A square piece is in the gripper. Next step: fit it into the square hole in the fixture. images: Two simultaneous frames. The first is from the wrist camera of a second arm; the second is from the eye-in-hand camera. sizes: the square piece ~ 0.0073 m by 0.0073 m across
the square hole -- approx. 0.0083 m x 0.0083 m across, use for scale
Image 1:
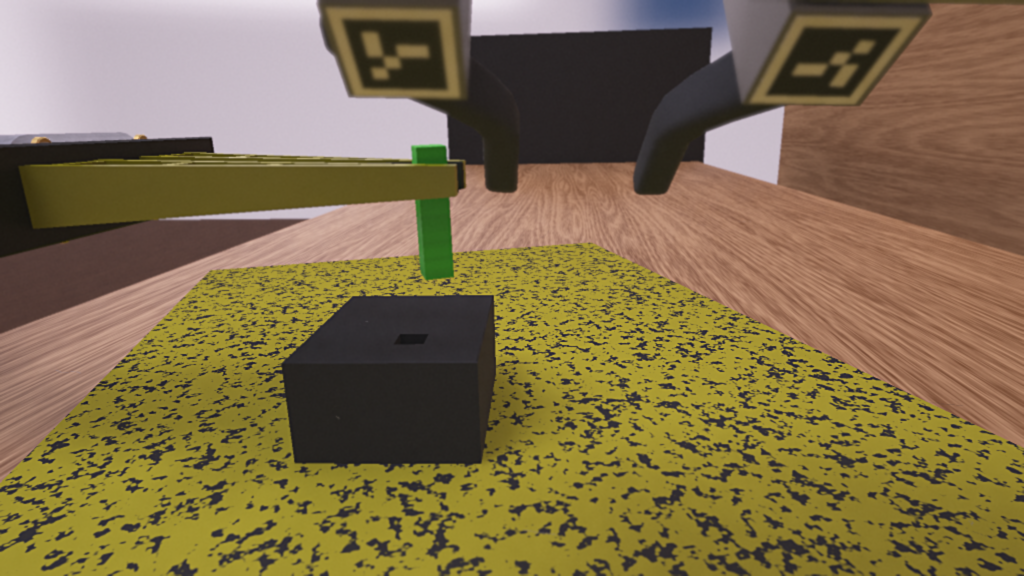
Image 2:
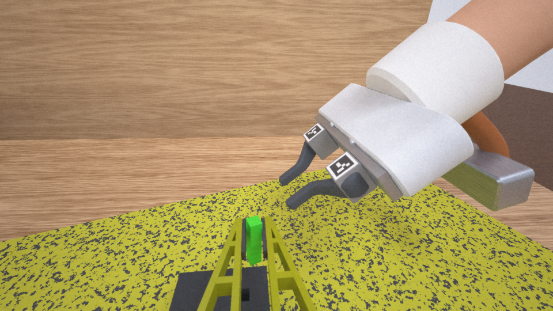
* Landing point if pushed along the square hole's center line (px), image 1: (441, 349)
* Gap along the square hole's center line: 20.3 mm
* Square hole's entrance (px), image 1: (411, 338)
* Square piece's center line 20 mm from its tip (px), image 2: (253, 236)
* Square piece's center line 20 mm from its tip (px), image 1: (431, 197)
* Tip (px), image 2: (253, 259)
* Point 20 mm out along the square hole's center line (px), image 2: (241, 274)
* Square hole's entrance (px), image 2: (242, 294)
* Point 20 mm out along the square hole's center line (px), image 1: (406, 269)
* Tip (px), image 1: (437, 275)
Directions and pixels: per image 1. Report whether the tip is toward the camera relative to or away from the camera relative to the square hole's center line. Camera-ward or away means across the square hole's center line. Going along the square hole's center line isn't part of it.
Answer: Toward
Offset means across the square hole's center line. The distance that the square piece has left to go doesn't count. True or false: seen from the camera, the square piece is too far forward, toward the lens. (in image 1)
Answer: True
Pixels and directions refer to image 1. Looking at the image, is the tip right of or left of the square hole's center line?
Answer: Right
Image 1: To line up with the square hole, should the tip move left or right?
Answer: Left
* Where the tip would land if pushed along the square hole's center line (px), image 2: (254, 279)
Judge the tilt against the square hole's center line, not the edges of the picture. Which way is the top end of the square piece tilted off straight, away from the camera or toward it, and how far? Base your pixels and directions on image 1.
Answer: Toward the camera, 2 degrees
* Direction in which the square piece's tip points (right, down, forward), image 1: [0.03, 0.95, 0.30]
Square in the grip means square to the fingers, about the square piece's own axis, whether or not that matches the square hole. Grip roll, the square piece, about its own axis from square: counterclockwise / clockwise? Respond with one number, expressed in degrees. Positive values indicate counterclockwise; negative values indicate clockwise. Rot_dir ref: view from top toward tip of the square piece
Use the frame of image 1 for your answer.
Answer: 21
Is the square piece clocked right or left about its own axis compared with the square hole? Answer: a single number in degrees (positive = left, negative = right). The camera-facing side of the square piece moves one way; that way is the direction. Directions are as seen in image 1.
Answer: -21
